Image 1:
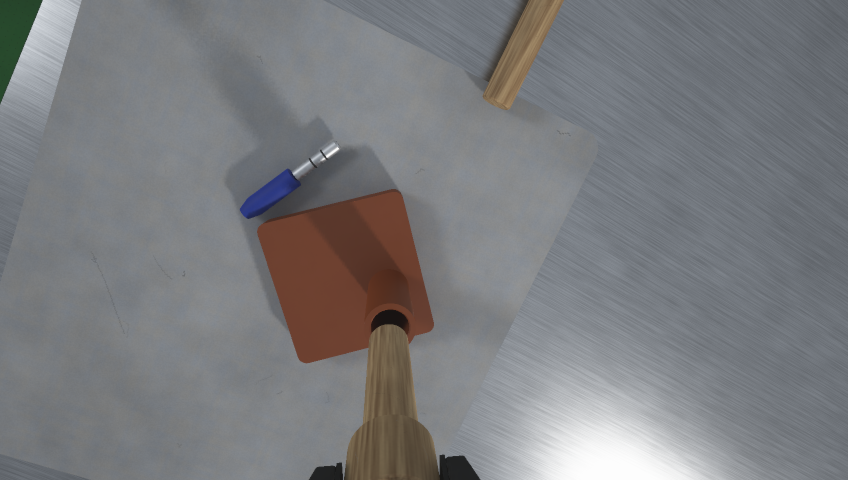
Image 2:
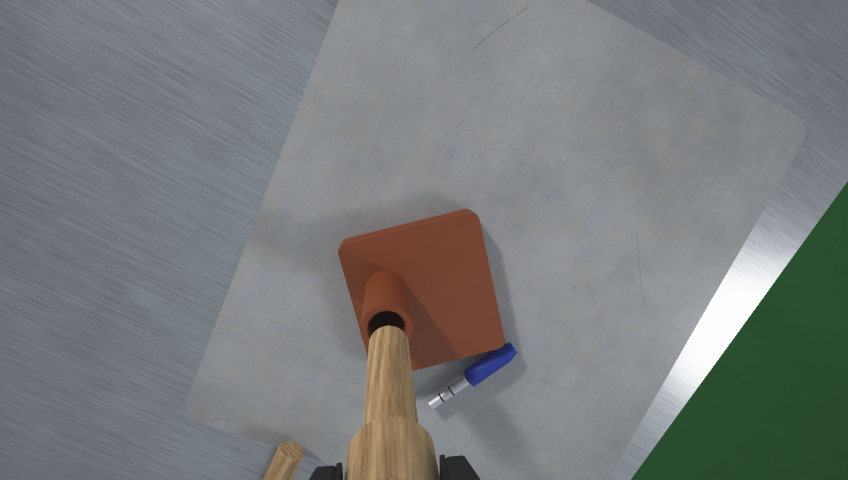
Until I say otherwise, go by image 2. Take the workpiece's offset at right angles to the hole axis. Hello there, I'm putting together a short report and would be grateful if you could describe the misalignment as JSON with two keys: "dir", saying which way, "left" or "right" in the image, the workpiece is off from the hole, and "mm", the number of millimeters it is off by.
{"dir": "right", "mm": 0.8}
